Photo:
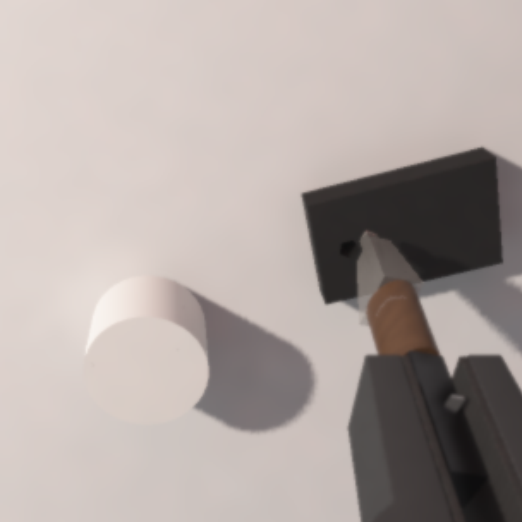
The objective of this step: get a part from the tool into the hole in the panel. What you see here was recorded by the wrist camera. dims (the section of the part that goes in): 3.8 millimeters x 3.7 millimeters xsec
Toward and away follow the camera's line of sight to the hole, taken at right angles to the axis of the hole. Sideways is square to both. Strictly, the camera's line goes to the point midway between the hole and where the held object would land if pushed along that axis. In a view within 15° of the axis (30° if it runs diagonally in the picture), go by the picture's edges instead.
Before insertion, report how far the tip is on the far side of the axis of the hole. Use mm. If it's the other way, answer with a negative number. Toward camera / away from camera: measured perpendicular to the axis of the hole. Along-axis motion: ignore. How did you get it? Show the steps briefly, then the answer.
Tip at [367, 234], hole at [348, 249]
Gap along the axis ≈ 7.7 mm
Pushed straight in, it lands at [359, 222]
Its miss has a component of 17.9 px to the near side
Scale that way ≈ 4.02 px/mm
Offset = 17.9 / 4.02 = 4.5 mm
Final answer: -4.5
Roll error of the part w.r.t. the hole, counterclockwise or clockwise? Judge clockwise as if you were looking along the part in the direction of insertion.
Clockwise
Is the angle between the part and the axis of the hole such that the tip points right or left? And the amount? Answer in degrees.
Right, 7°
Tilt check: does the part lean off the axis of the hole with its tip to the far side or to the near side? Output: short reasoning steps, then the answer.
If it were straight, the part would be seen about 25° from end-on
It's seen about 37° from end-on
Its rear end leans 37 - 25 = 12° to the far side, so its tip points to the near side
Final answer: Near side
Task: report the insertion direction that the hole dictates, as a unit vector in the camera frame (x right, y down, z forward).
[0.01, -0.49, 0.87]
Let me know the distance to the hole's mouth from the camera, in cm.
18.3 cm
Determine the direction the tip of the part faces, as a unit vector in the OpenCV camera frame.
[0.00, -0.68, 0.74]
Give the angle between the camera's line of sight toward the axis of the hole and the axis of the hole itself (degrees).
25°
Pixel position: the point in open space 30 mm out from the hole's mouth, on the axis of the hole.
[379, 306]
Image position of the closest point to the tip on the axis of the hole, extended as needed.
[355, 262]
